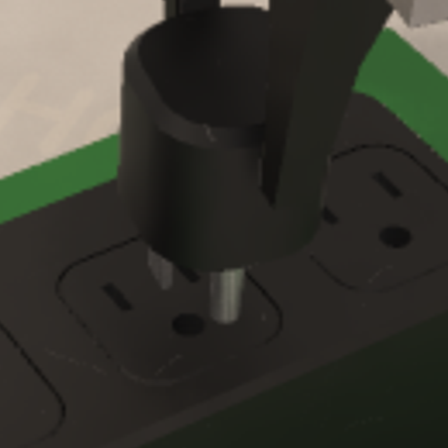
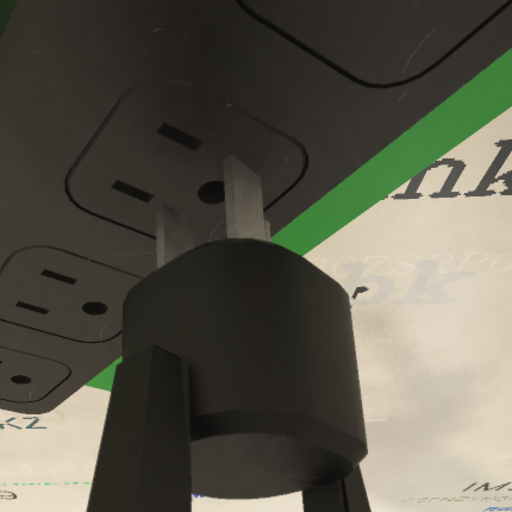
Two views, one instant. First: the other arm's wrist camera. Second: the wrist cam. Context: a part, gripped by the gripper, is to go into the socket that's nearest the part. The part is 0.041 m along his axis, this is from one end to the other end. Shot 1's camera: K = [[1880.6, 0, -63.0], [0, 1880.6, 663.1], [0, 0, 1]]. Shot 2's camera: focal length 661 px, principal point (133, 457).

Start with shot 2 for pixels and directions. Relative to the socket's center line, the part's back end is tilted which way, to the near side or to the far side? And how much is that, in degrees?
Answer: 0°

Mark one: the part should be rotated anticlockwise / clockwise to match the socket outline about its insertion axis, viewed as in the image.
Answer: anticlockwise

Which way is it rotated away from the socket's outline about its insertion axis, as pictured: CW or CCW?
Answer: CW

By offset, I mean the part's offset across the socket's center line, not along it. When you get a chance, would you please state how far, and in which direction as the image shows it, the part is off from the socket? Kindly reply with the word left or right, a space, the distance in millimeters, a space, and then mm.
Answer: right 7 mm

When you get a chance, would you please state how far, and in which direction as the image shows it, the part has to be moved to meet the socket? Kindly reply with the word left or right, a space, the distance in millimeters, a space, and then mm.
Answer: left 7 mm
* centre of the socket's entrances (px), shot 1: (168, 302)
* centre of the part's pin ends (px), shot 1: (209, 289)
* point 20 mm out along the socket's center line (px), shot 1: (176, 203)
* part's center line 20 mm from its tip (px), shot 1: (219, 186)
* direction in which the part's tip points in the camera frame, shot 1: [0.04, 0.59, 0.80]
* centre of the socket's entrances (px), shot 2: (183, 178)
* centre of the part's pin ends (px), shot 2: (229, 207)
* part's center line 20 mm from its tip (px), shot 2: (236, 326)
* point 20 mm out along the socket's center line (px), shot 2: (187, 293)
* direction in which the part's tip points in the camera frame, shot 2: [0.00, -0.95, 0.32]
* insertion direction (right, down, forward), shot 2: [0.00, -0.95, 0.32]
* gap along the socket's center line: 5 mm
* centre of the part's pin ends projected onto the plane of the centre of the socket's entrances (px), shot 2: (227, 177)
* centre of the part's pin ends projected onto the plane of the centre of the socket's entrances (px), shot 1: (207, 315)

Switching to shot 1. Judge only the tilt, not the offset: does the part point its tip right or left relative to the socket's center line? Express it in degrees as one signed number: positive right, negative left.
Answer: 0
